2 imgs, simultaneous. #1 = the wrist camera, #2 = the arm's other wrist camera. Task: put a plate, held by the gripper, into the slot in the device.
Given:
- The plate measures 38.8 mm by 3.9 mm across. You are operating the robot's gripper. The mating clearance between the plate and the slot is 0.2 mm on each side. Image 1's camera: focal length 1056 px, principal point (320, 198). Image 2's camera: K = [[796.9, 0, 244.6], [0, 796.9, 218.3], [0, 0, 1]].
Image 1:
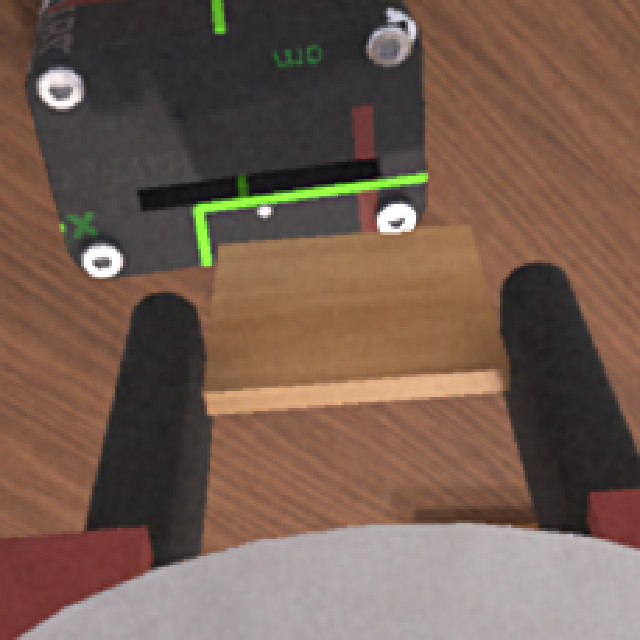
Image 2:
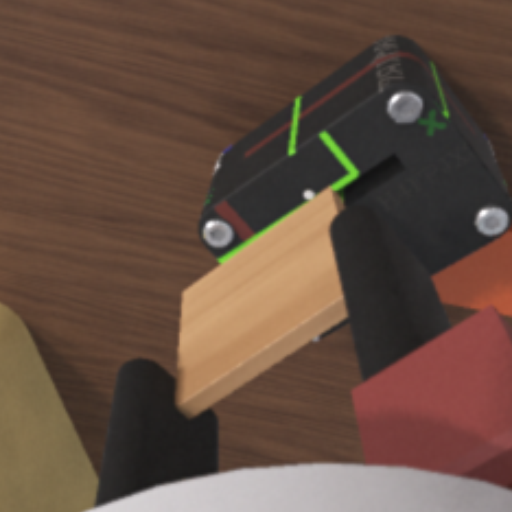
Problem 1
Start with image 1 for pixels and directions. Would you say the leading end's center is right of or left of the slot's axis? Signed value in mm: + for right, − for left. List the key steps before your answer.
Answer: Leading end at (344, 244), slot at (261, 184)
Gap along the axis ≈ 11.2 mm
Pushed straight in, it lands at (334, 204)
Its miss has a component of 67.7 px right
Scale that way ≈ 6.16 px/mm
Offset = 67.7 / 6.16 = 11.0 mm
Final answer: 11.0
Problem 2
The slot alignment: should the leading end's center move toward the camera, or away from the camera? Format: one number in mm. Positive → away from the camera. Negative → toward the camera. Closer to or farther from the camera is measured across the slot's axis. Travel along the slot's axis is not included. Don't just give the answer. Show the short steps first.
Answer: Image 1: leading end at (344, 244), slot at (261, 184)
Image 2: leading end at (260, 246), slot at (323, 210)
Let g be the gap along the axis, d the offset away from image 1's camera, and s the offset to the right in image 1
s ≈ 11.0 mm
In image 1 it looks 11.2 mm out along the axis: 0.55 g + 0.83 d - 0.05 s = 11.2
In image 2 it looks 7.8 mm out along the axis: 0.49 g - 0.63 d + 0.6 s = 7.8
Solving: g = 11.2 mm, d = 6.8 mm
Final answer: -6.8
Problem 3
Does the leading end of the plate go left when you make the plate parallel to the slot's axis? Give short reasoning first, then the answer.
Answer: Leading end at (344, 244)
30 mm back along its center line: (354, 366)
If it were straight, that would be at (378, 378)
The difference has a component of 21.1 px left
At about 7.6 px/mm, that's 21.1 / 7.6 = 2.8 mm
Its back end leans asin(2.8 / 30) = 5° that way, so its leading end points right
Final answer: yes
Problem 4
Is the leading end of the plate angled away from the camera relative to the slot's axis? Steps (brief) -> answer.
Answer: If it were straight, the plate would be seen about 37° from end-on
It's seen about 32° from end-on
Its back end leans 37 - 32 = 5° toward the camera, so its leading end points away from the camera
Final answer: yes
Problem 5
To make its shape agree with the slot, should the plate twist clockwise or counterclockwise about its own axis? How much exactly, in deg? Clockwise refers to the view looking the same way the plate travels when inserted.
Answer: 0°
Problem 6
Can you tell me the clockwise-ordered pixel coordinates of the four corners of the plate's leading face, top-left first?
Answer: (218, 244), (469, 223), (469, 244), (222, 265)
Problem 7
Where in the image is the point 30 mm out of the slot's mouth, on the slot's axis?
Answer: (279, 303)
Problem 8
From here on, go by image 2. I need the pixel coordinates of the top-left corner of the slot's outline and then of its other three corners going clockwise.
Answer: (246, 249), (394, 153), (406, 168), (258, 263)
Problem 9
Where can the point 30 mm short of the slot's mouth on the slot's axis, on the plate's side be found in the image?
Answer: (320, 291)
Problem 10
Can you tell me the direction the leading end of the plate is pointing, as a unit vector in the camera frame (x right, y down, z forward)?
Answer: [-0.02, -0.50, 0.87]
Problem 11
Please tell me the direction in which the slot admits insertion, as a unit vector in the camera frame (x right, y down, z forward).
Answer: [0.10, -0.49, 0.86]
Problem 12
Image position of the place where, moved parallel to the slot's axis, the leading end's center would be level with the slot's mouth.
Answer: (264, 219)
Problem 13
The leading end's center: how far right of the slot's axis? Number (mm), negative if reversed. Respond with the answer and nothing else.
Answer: -12.4
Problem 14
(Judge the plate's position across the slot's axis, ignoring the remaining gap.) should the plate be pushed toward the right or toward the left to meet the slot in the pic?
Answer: toward the right
